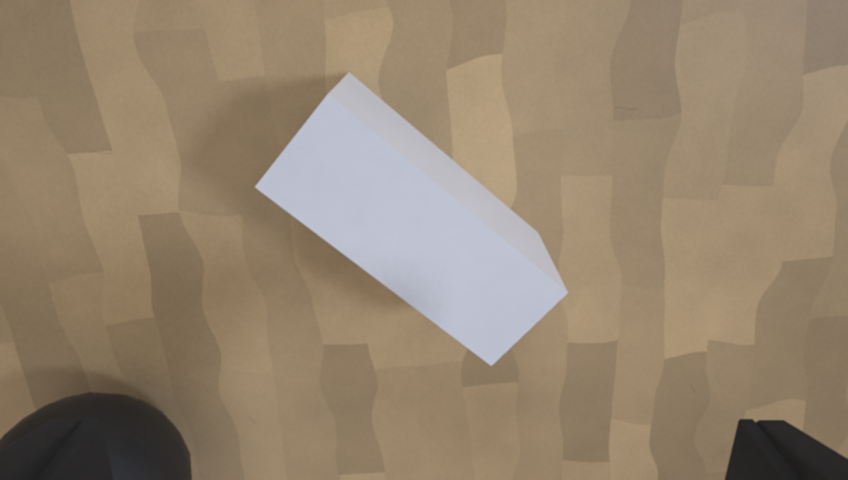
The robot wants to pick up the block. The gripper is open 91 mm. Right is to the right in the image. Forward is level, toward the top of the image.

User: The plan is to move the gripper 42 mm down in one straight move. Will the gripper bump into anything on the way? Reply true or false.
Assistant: false

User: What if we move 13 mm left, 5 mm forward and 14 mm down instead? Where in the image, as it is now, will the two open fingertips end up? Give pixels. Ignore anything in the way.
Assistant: (61, 366) and (615, 367)

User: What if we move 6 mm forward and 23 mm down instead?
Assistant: (163, 338) and (675, 339)
